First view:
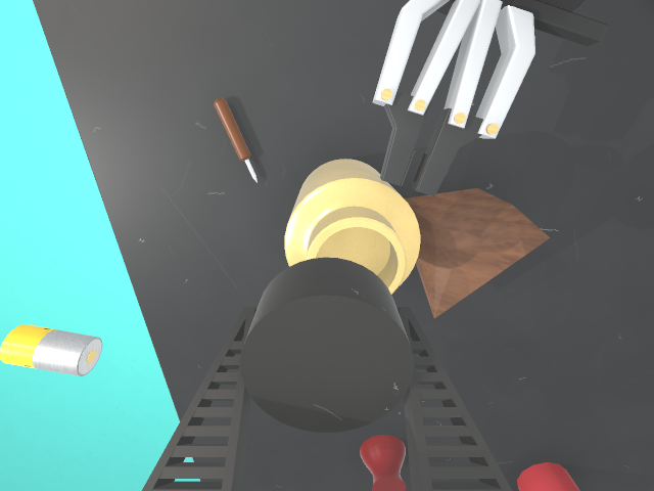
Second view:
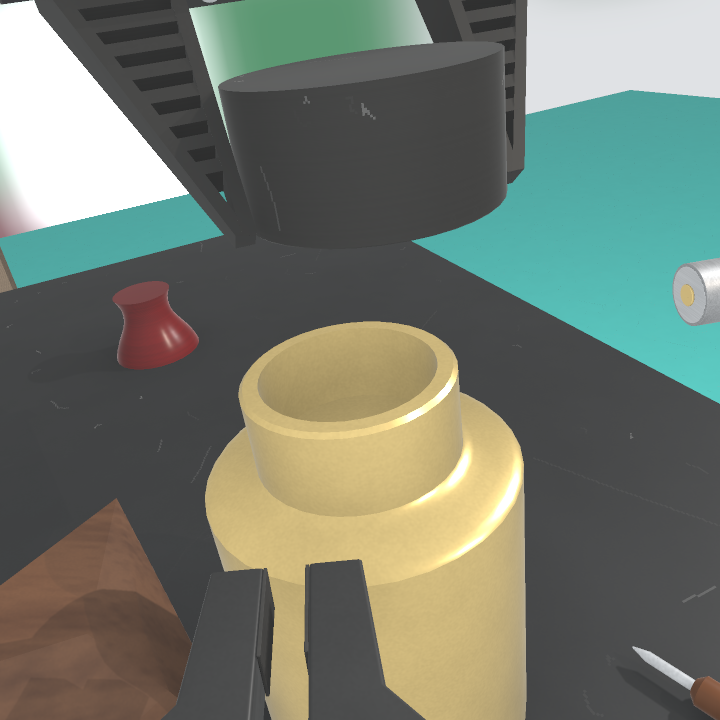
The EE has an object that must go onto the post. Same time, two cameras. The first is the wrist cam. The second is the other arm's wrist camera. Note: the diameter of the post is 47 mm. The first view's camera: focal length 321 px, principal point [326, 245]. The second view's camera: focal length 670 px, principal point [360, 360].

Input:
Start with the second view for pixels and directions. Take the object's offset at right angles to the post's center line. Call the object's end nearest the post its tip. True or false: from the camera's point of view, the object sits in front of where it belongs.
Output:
False
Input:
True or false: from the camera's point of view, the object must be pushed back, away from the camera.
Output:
False
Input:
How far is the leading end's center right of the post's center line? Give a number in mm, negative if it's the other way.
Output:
+10.8
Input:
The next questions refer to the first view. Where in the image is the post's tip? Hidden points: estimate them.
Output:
[356, 266]
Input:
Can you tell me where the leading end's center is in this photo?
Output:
[327, 320]
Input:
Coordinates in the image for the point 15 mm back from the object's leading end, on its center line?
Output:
[327, 346]
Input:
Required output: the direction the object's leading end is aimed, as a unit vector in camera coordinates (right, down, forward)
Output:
[0.00, -0.37, 0.93]
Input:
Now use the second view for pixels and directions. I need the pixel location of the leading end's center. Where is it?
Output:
[375, 202]
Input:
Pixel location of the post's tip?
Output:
[346, 369]
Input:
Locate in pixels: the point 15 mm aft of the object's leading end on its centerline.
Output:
[366, 126]
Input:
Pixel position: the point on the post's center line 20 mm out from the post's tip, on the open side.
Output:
[333, 283]
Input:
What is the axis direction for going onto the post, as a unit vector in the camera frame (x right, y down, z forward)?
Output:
[0.13, 0.86, 0.49]
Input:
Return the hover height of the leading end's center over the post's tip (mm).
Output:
31.6
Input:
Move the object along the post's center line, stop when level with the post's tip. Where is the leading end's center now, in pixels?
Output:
[391, 338]
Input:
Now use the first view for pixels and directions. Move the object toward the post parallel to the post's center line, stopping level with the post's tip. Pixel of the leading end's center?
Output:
[327, 281]
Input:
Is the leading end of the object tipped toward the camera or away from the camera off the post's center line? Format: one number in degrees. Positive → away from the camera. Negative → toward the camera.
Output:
0
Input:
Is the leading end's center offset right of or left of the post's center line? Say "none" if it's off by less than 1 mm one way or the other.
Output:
left
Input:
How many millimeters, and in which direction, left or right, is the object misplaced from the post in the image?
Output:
14.3 mm, left
